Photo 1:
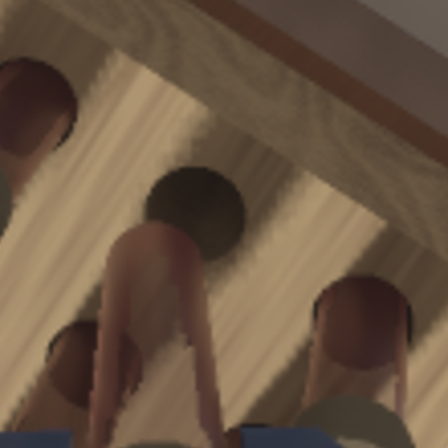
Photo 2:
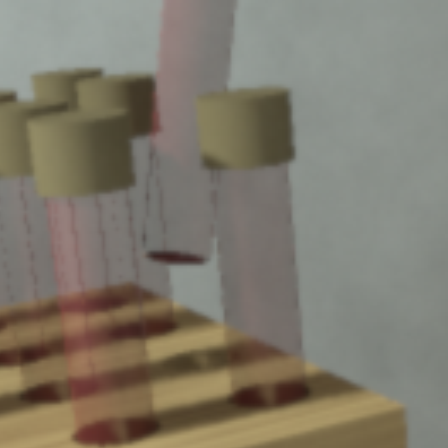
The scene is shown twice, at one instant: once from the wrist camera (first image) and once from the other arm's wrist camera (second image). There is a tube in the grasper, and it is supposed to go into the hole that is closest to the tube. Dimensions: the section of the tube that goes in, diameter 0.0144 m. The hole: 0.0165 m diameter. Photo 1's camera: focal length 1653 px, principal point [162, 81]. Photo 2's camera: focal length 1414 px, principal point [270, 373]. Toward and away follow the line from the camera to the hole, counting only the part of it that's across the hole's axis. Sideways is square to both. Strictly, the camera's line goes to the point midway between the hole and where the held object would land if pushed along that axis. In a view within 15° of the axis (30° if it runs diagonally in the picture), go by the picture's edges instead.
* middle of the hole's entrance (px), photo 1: [194, 215]
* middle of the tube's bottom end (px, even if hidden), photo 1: [154, 268]
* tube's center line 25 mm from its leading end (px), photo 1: [154, 318]
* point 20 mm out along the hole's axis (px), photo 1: [177, 259]
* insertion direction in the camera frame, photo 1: [0.15, -0.25, 0.96]
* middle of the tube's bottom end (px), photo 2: [176, 258]
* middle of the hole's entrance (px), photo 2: [200, 359]
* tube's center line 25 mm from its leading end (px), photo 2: [187, 138]
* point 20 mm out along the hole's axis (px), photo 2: [191, 267]
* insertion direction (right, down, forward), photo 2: [0.08, 0.95, 0.29]
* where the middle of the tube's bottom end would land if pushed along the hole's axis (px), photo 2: [187, 359]
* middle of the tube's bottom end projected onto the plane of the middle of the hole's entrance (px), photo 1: [175, 218]
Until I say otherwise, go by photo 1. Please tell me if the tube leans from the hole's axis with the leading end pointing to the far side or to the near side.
far side
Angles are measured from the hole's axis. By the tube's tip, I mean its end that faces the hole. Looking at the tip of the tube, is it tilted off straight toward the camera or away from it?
Away
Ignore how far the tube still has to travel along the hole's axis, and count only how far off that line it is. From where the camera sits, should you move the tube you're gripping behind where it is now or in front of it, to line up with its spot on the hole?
In front
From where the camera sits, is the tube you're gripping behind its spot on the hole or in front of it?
Behind
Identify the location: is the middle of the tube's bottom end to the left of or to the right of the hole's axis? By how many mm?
2.6 mm left
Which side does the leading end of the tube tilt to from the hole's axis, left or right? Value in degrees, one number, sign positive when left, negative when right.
6
